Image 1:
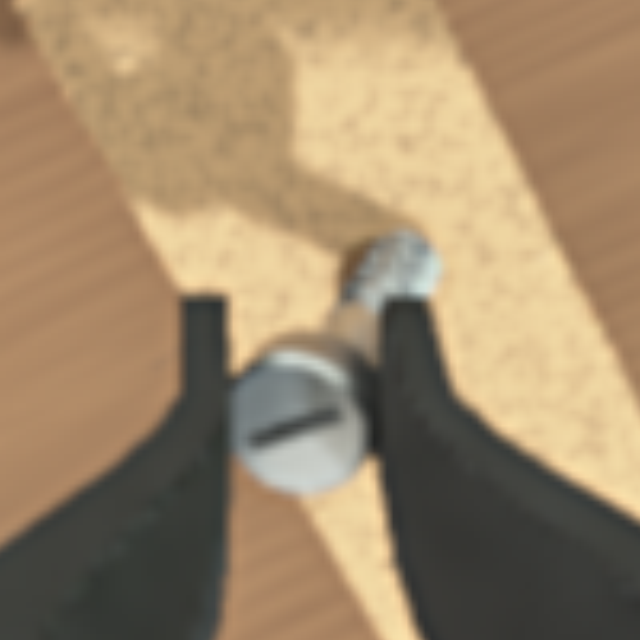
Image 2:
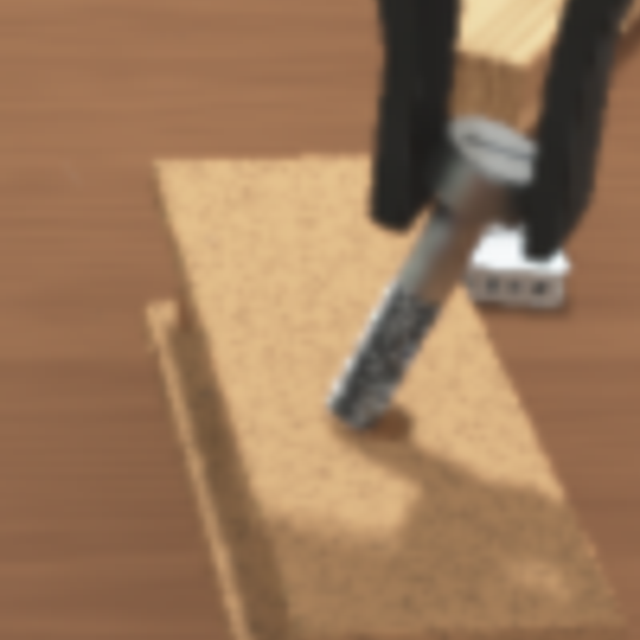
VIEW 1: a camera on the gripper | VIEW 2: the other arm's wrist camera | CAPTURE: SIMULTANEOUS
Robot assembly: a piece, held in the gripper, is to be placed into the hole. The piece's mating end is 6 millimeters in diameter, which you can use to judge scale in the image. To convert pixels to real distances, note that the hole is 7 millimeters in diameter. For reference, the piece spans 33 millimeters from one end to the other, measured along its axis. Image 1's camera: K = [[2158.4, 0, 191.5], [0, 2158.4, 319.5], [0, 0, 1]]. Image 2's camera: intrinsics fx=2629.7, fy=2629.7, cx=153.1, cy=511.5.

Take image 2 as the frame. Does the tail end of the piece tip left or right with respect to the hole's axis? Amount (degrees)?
right, 20 deg
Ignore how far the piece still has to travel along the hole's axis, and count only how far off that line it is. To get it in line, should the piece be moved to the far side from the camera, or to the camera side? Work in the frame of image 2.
To the far side from the camera, 1.5 mm.
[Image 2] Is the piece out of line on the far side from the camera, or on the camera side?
On the camera side, 1.5 mm.
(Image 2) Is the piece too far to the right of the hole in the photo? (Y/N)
N
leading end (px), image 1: (408, 262)
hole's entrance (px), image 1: (376, 281)
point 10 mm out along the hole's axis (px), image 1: (387, 324)
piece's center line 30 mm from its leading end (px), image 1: (304, 412)
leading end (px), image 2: (351, 413)
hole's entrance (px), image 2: (380, 419)
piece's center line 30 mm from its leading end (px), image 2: (487, 172)
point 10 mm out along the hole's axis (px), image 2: (389, 333)
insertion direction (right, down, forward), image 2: [-0.05, 0.84, 0.54]
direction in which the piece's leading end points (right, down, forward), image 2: [-0.38, 0.73, 0.57]
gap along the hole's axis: 1.3 mm
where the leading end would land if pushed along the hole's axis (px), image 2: (350, 424)
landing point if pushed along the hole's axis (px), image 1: (406, 256)
